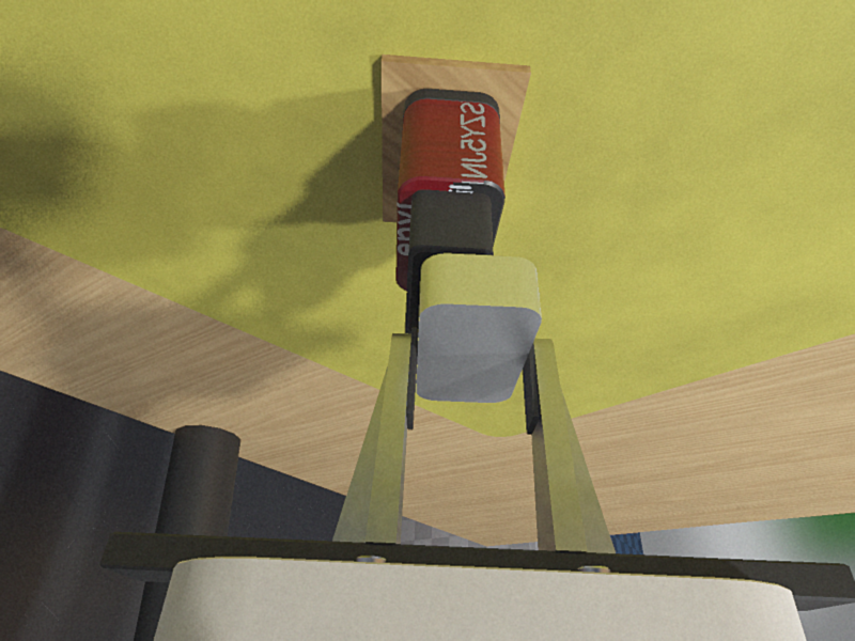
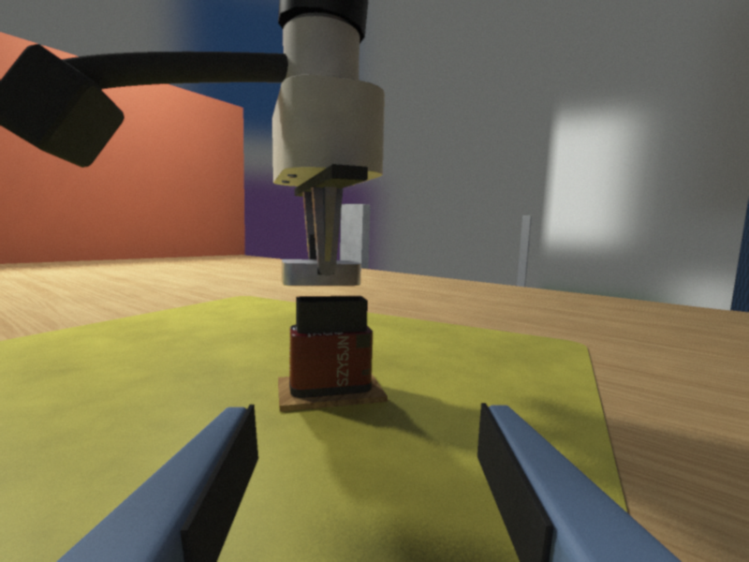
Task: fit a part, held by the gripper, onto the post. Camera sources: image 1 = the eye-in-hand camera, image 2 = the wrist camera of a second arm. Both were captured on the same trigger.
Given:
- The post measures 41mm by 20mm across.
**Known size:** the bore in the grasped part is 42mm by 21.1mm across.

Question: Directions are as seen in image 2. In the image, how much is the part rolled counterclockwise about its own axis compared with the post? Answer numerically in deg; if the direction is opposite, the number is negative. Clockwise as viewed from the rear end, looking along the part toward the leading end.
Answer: 2
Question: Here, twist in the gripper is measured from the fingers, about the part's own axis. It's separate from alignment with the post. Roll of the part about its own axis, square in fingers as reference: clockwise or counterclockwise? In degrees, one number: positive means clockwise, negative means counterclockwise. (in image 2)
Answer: 2
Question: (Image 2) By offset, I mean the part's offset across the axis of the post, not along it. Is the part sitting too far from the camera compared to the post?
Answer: Yes
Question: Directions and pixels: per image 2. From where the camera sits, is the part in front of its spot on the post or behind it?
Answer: behind
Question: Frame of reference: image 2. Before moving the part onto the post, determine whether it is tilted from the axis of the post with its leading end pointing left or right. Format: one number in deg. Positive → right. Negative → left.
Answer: 0
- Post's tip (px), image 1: (444, 298)
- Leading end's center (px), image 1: (470, 314)
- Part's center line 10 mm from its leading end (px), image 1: (470, 350)
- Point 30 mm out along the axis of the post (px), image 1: (443, 404)
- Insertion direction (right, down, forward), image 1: [0.03, -0.84, 0.55]
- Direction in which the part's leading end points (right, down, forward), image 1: [0.03, -0.84, 0.54]
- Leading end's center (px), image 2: (320, 283)
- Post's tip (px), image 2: (331, 298)
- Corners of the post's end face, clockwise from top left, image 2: (295, 296), (361, 295), (369, 301), (297, 302)
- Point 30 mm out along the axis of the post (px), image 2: (332, 248)
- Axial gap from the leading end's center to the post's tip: 9 mm
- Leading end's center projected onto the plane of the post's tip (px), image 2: (320, 297)
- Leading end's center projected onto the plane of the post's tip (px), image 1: (469, 286)
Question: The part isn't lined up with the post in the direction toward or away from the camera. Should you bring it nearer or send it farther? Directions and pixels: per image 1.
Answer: Farther
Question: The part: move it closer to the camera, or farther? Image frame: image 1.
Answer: Farther
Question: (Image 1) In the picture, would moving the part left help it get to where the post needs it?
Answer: Yes
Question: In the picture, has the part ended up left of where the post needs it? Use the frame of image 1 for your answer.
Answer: No
